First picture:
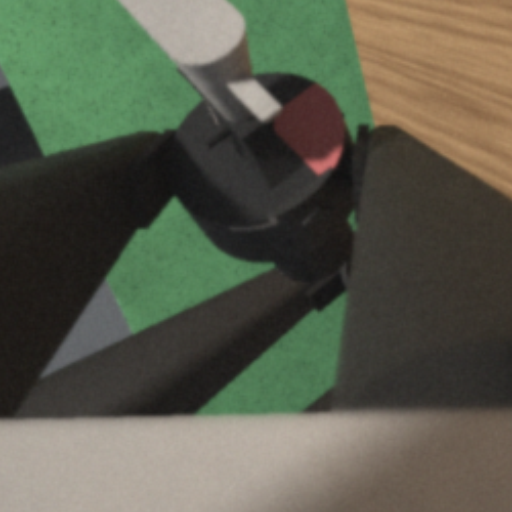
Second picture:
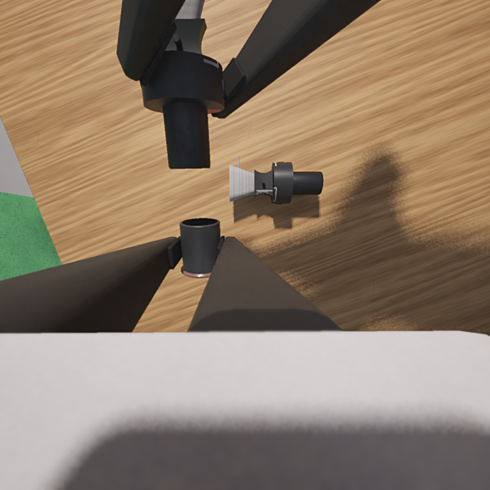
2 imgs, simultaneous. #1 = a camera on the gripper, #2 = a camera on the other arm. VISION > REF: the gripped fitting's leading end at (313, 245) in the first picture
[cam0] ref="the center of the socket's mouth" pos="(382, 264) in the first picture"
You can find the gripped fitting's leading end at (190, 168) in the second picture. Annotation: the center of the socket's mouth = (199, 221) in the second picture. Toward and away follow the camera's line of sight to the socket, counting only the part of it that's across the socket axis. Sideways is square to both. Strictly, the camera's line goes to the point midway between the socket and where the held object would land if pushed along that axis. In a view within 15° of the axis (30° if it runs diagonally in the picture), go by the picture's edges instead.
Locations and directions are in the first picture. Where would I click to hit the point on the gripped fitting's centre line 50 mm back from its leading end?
(233, 107)

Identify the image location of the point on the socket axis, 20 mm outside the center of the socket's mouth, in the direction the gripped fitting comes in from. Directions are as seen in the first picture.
(366, 227)

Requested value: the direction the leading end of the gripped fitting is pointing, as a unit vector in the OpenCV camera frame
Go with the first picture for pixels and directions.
[0.19, 0.55, 0.81]

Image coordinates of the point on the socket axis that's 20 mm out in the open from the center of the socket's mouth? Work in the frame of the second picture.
(197, 184)

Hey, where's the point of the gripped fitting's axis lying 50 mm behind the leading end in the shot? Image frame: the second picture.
(179, 37)

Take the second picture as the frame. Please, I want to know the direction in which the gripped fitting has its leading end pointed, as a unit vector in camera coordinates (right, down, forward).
[0.02, 0.95, 0.30]

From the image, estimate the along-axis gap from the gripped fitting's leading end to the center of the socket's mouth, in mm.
27.9 mm

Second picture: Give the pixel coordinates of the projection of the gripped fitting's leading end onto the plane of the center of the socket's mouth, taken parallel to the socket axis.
(194, 227)

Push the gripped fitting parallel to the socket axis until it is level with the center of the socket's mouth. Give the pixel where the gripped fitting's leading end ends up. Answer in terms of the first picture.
(342, 294)

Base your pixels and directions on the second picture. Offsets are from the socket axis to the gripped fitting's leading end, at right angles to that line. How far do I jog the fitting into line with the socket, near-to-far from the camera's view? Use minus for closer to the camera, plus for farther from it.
+12.3 mm

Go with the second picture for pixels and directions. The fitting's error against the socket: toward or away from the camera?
Toward

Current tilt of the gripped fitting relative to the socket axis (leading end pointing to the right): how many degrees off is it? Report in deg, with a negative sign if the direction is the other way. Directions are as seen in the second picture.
1

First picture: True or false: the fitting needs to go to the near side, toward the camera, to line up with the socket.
False

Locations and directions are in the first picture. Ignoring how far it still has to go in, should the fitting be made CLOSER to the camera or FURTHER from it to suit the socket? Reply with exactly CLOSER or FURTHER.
FURTHER
